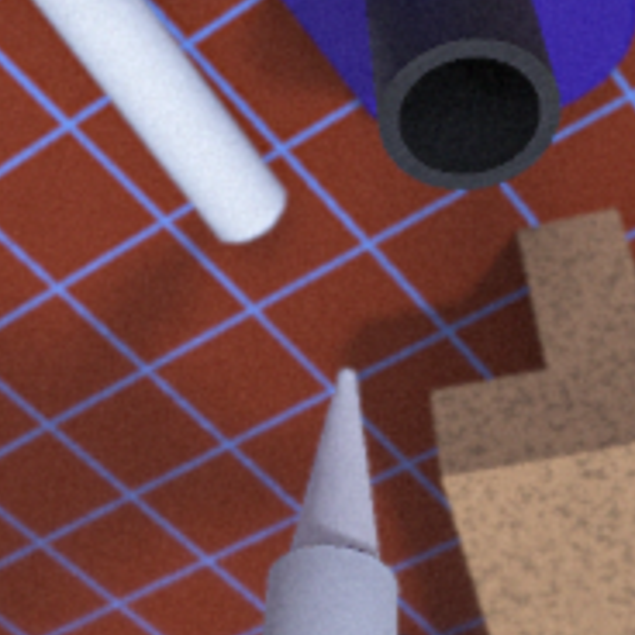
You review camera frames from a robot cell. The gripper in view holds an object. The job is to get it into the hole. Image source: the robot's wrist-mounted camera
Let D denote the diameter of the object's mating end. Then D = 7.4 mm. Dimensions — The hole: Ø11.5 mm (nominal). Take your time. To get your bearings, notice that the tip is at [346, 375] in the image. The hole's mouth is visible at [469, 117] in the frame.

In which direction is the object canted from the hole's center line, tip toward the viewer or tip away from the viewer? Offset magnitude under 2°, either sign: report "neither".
toward

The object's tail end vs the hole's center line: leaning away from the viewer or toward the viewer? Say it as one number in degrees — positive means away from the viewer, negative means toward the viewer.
4.2

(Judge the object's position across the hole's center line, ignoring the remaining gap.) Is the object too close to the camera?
No.

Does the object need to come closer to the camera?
Yes.

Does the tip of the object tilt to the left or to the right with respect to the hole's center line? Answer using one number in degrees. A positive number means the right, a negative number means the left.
5.9
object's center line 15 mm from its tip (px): [337, 515]
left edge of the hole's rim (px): [398, 126]
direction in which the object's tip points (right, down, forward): [0.14, -0.69, 0.71]
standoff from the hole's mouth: 7.4 mm
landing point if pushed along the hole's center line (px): [343, 319]
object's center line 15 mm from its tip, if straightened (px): [354, 505]
